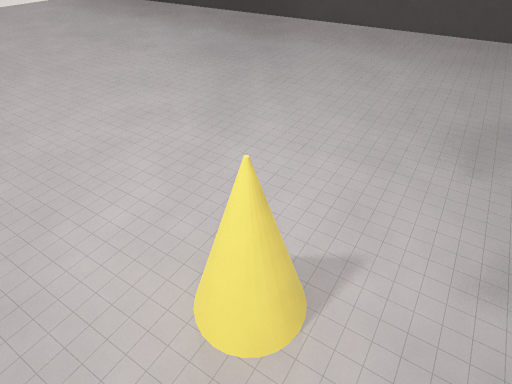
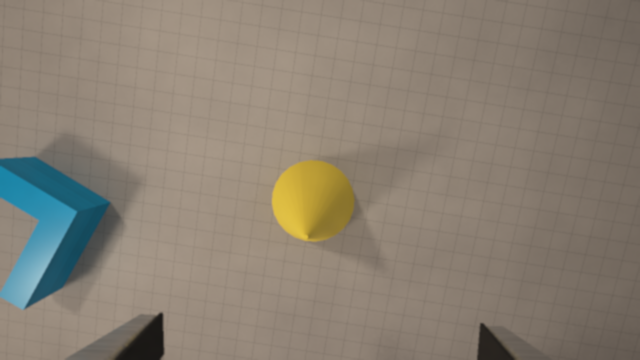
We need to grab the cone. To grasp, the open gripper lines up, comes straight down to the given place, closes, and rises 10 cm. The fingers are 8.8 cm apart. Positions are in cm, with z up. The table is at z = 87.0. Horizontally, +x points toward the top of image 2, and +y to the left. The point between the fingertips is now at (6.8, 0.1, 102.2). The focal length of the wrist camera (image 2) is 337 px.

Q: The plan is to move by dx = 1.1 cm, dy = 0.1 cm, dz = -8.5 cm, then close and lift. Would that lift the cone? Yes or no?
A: Yes

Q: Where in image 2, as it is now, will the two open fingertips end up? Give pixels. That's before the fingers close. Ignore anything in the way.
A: (237, 221) and (404, 226)

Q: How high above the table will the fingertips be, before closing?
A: 6.7 cm

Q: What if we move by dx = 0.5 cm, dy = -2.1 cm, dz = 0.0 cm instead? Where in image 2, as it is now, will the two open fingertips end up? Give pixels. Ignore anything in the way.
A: (236, 315) and (553, 326)

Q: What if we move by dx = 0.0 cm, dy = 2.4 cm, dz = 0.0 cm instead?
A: (79, 332) and (391, 343)

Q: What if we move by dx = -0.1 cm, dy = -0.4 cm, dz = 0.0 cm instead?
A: (177, 337) and (491, 347)
